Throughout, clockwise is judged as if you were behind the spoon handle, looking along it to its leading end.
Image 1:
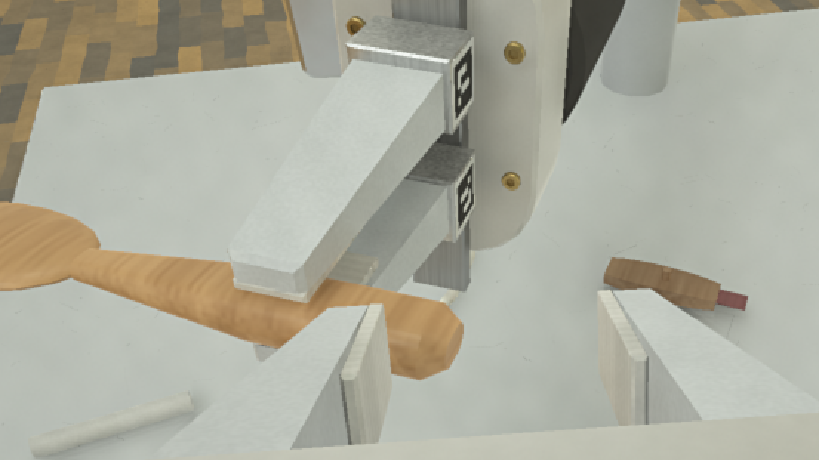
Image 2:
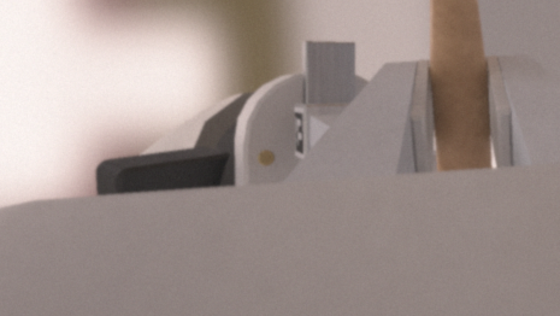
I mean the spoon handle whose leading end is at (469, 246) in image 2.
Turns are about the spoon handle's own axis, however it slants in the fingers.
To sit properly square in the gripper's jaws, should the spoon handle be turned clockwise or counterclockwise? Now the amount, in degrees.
4° clockwise

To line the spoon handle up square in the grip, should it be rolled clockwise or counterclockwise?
Clockwise
